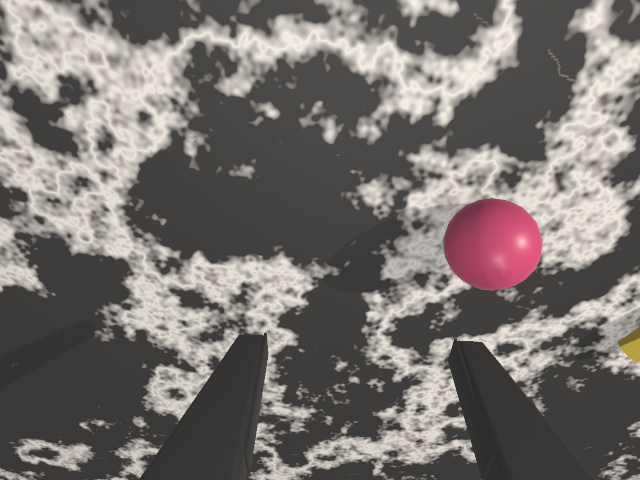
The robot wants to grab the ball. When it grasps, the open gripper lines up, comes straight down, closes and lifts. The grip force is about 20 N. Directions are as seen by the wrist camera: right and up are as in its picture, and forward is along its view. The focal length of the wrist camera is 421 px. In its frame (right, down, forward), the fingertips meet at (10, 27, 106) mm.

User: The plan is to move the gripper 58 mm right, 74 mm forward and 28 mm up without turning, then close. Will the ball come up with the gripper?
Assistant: Yes.

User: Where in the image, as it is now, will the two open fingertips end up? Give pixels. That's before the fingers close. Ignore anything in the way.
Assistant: (424, 235) and (531, 238)

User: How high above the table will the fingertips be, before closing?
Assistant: 10 mm
